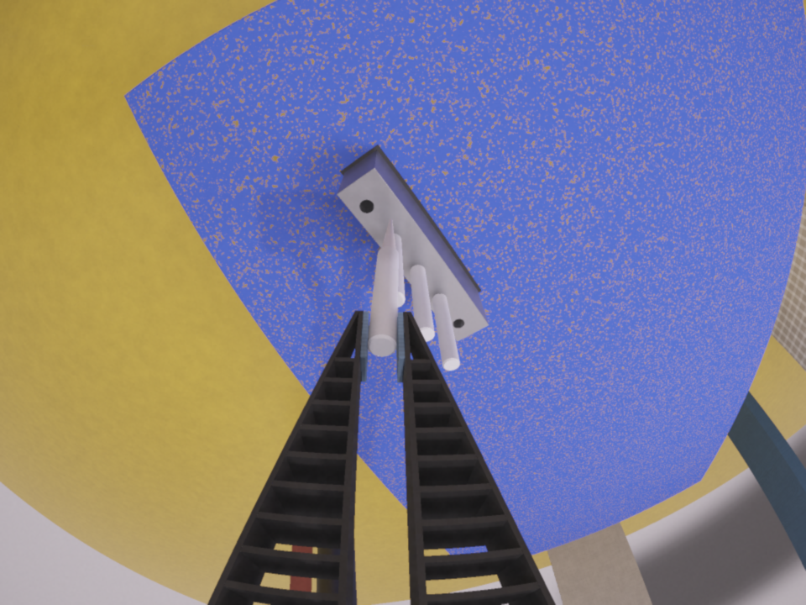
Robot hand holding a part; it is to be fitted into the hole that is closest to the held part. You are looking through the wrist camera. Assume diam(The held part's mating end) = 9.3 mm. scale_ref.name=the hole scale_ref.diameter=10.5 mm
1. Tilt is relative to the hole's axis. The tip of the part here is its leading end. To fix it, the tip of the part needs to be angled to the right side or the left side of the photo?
It needs to be angled to the left side.
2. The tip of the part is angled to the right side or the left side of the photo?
It is angled to the right side.
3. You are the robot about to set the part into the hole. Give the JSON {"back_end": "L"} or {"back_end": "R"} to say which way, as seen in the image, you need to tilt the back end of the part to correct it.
{"back_end": "R"}
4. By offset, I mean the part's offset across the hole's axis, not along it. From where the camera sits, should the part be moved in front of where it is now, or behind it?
in front
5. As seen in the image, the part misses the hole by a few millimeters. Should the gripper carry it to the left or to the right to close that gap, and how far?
To the left, 17 mm
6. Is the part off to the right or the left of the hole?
It's off to the right.
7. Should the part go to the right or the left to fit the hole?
It should go to the left.
